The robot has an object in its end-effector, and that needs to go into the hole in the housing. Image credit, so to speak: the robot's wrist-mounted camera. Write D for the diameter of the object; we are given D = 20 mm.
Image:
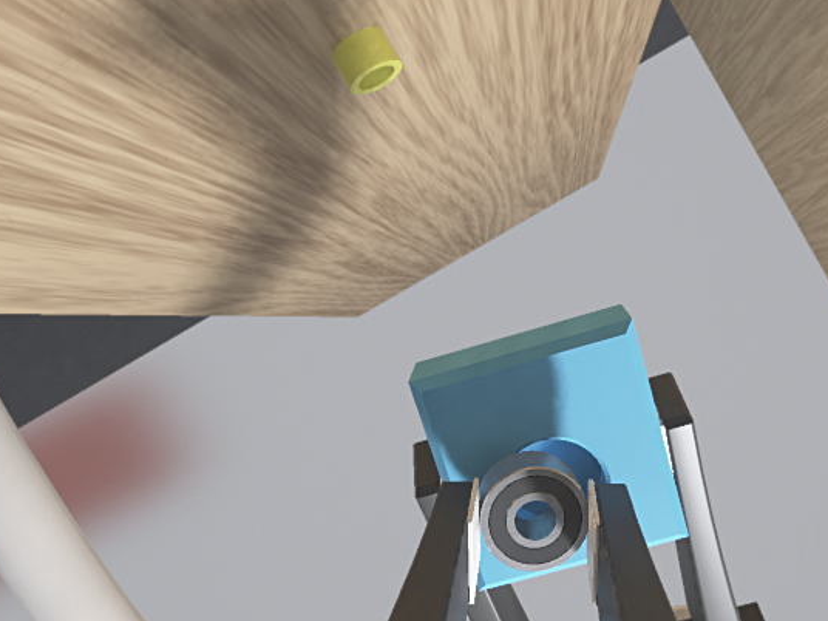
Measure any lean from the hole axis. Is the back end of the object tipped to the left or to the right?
right
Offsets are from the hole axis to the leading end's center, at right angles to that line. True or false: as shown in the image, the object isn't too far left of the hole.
False
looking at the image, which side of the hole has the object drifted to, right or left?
left
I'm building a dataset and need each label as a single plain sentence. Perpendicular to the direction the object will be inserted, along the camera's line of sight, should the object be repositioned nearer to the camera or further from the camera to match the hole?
It should be repositioned further from the camera.
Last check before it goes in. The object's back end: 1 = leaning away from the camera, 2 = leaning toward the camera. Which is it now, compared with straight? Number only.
2
